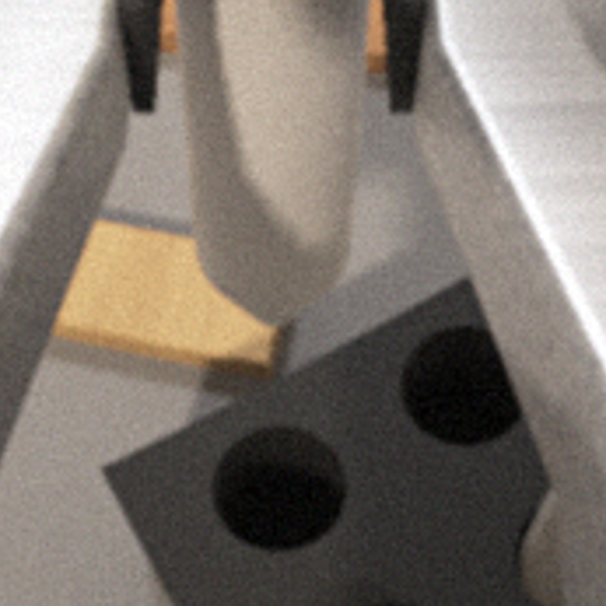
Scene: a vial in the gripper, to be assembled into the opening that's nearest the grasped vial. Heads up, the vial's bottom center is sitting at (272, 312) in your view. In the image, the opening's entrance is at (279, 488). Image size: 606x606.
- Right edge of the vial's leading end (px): (290, 310)
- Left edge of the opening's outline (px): (212, 497)
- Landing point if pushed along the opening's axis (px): (287, 418)
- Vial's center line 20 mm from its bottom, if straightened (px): (261, 233)
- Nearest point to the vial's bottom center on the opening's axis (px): (262, 396)

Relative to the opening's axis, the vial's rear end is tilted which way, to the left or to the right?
Right

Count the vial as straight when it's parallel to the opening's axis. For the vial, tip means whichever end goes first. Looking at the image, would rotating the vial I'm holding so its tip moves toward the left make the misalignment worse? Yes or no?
Yes

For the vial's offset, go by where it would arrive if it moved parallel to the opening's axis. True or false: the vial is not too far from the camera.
False

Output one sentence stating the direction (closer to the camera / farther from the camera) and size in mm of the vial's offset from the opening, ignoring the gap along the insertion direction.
The vial is 9.8 mm farther from the camera.

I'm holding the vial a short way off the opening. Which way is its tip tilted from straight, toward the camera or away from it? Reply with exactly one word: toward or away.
toward

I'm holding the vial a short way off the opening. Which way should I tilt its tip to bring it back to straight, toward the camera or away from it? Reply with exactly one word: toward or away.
away
